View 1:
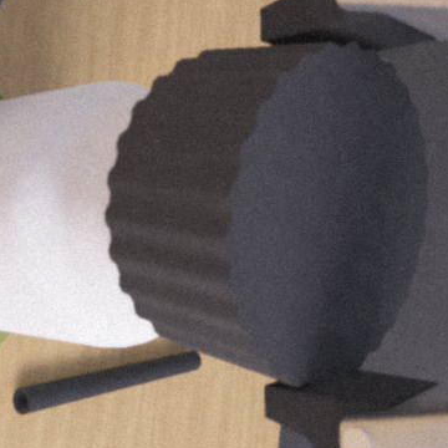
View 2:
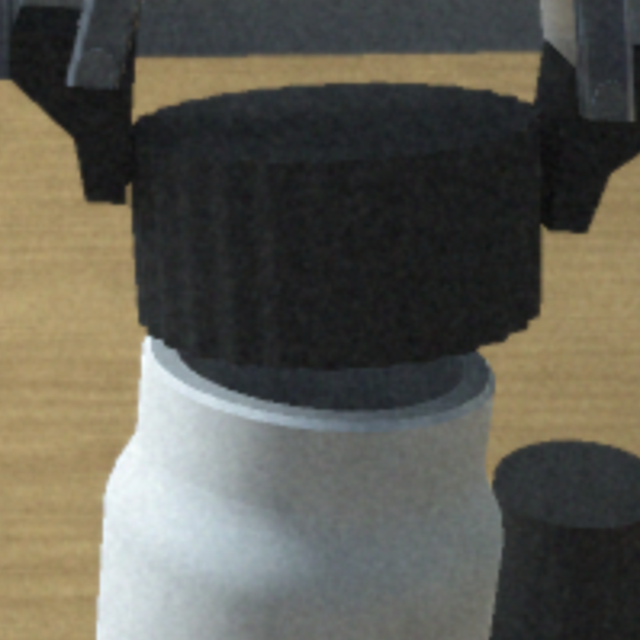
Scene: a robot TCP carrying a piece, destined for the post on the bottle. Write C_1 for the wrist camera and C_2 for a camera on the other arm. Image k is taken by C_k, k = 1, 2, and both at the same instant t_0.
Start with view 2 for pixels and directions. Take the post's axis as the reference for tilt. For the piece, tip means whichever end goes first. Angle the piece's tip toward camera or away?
away
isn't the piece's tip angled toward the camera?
yes
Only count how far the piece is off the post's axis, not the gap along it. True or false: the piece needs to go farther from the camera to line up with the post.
False
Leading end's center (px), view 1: (227, 201)
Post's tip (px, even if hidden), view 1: (210, 213)
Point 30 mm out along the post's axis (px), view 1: (341, 211)
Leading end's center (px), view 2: (337, 306)
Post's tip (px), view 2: (319, 353)
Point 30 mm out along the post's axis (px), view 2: (339, 149)
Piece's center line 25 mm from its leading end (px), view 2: (331, 133)
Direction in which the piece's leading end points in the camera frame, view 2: [0.06, 0.96, 0.27]
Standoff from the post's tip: 6.4 mm
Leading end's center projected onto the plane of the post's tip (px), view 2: (333, 348)
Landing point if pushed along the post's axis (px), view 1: (202, 202)
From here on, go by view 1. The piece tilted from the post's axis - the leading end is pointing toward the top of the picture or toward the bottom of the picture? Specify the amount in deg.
Up, 7 degrees
